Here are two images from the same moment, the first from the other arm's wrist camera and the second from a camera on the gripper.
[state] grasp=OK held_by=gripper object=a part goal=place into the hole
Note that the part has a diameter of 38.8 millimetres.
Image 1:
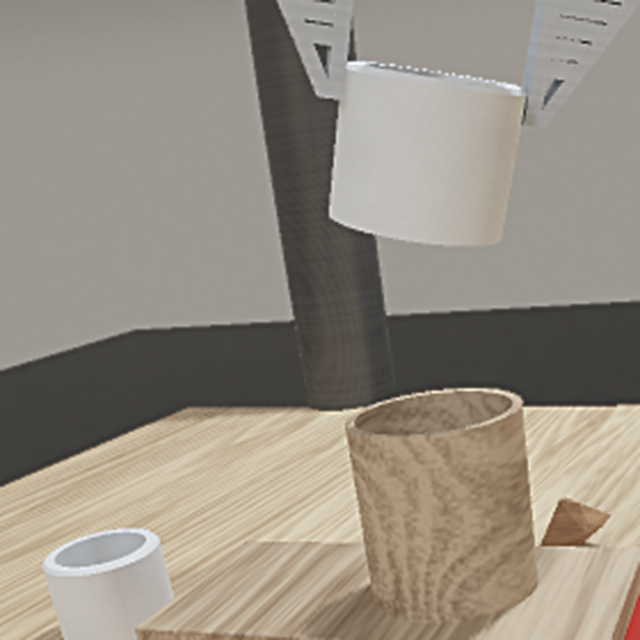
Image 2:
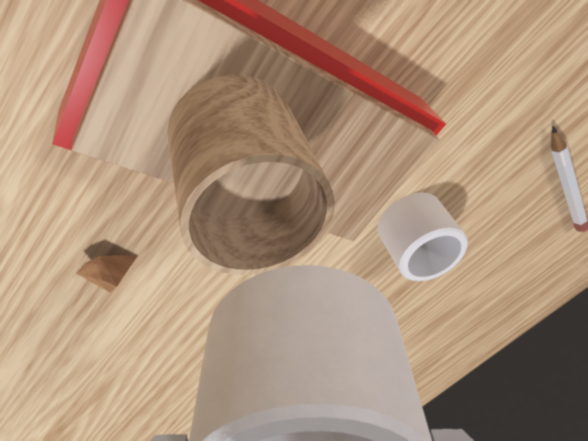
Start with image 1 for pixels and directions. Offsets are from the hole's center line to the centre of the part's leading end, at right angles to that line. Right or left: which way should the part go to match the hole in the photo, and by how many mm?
Left, 1.4 mm
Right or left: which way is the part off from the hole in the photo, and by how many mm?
Right, 1.4 mm
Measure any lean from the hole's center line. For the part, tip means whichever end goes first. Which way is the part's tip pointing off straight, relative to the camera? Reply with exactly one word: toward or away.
away
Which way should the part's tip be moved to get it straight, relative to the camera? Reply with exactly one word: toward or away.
toward
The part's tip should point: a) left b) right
b
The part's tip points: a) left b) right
a
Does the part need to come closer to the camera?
No.
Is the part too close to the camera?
Yes.
